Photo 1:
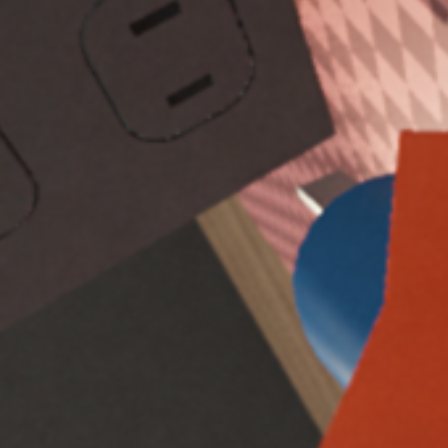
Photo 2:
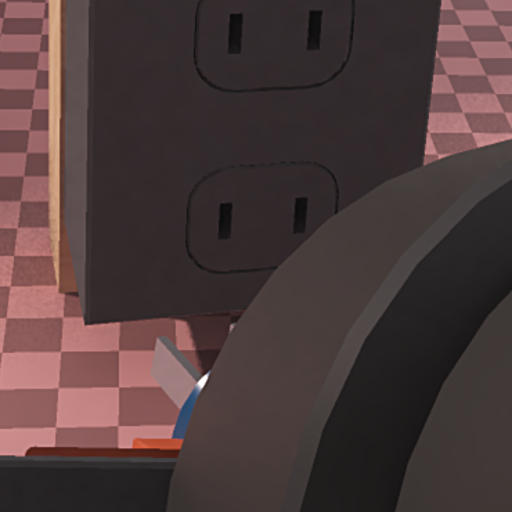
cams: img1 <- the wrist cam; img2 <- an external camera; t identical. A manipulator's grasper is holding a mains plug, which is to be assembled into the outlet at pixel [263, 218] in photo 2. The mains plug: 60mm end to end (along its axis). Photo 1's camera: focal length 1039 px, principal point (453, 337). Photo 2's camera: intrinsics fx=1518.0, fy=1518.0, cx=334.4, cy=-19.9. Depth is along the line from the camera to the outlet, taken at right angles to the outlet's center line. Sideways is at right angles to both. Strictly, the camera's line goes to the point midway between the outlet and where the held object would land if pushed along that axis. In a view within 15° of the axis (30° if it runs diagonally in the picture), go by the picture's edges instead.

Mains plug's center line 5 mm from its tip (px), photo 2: (211, 365)
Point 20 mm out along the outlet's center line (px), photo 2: (291, 287)
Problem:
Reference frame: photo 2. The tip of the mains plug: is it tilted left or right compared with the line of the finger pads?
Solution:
Left
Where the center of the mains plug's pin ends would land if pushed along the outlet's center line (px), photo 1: (245, 118)
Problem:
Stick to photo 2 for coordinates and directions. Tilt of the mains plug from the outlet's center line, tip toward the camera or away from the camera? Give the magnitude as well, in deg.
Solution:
Toward, 6.5 deg
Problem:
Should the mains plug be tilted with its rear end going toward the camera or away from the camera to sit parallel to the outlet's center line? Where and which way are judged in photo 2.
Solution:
Toward
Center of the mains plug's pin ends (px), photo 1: (331, 223)
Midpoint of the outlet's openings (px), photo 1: (173, 56)
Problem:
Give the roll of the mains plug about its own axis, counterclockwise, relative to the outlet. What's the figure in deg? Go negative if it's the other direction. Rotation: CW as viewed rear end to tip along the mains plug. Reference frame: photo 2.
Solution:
-8.6
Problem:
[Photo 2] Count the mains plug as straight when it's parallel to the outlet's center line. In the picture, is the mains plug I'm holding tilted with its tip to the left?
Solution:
Yes
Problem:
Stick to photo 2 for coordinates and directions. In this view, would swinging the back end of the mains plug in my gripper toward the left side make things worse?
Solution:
No
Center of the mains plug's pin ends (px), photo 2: (194, 346)
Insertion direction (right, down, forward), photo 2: [-0.26, -0.39, 0.88]
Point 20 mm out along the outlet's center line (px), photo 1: (243, 142)
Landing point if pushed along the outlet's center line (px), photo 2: (167, 254)
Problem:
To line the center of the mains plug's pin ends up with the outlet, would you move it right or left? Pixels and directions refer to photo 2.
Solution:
Right
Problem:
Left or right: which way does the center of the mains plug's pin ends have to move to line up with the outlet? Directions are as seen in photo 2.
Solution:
Right
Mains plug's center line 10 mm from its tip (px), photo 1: (362, 252)
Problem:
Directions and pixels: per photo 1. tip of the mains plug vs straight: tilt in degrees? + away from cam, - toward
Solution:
+18.7°
